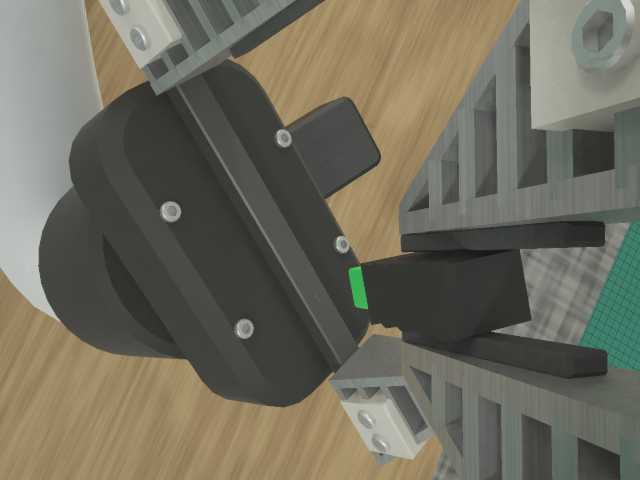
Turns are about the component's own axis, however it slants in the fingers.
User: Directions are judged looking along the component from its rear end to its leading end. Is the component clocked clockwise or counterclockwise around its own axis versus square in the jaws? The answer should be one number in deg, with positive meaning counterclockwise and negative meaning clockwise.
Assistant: 10
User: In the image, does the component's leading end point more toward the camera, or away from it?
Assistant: away
